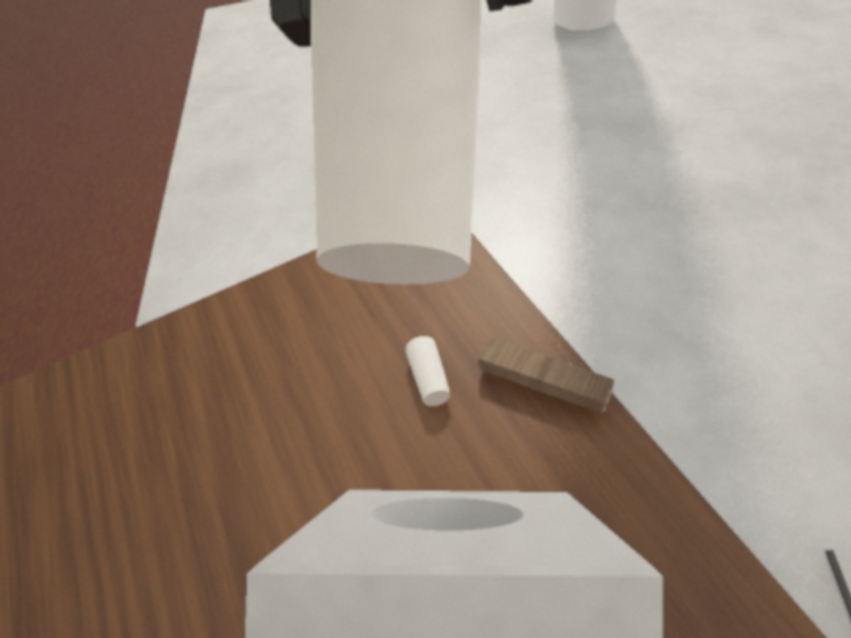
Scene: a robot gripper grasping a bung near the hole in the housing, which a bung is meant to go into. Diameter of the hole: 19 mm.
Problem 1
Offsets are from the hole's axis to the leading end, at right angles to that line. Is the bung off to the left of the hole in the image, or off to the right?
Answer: It's off to the left.

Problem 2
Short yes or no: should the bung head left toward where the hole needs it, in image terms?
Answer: No

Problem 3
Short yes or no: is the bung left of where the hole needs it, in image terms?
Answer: Yes

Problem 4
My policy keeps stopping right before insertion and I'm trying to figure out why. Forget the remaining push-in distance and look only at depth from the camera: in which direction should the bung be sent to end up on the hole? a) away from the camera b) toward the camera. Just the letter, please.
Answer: a

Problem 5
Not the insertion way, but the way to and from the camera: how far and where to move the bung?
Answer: 10.0 mm farther from the camera

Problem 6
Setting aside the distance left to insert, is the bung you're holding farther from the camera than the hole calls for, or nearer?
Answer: Nearer
